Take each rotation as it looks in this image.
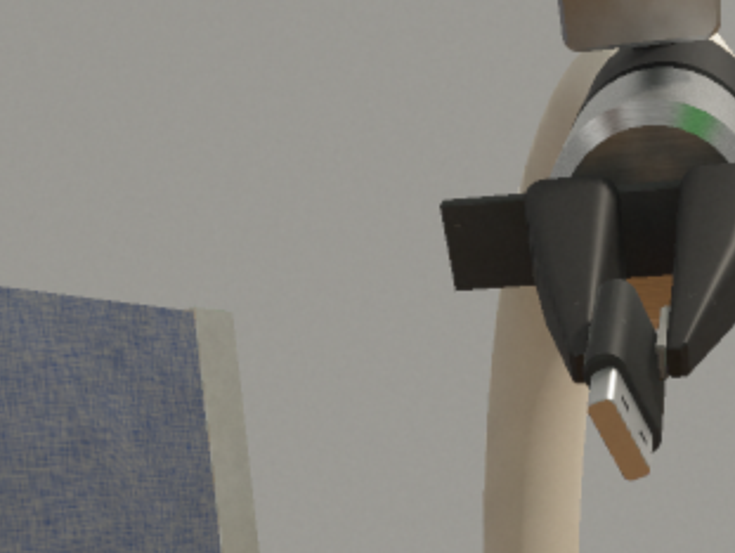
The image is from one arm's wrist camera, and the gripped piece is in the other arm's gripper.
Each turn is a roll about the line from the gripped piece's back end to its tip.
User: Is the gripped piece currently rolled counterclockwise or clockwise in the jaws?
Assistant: Counterclockwise

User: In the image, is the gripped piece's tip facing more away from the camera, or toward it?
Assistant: Toward
